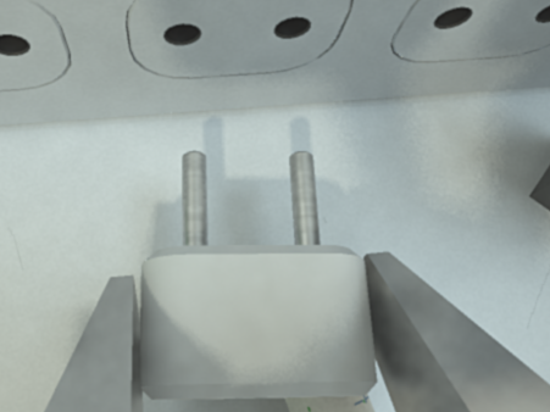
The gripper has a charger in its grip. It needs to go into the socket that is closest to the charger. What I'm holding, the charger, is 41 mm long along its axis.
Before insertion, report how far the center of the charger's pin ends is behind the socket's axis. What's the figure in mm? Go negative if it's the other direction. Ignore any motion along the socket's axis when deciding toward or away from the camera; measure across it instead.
9.5
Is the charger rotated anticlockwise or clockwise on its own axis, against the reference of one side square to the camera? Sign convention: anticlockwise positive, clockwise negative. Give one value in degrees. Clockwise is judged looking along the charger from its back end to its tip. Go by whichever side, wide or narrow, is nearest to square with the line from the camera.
-7
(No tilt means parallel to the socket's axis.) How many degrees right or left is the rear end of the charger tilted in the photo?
5° left.
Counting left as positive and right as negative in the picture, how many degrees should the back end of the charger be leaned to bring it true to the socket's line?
-5°
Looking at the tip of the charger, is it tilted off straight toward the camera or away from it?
Away
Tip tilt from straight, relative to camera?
2° away from the camera.
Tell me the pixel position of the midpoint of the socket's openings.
x=237, y=31
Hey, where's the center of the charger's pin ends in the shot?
x=247, y=154
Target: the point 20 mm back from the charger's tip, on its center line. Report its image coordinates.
x=252, y=265
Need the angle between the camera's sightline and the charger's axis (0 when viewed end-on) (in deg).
66°
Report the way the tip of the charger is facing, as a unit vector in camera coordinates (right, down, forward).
[-0.02, -0.95, 0.32]
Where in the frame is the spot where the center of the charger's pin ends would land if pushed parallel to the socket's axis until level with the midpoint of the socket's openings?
x=235, y=61
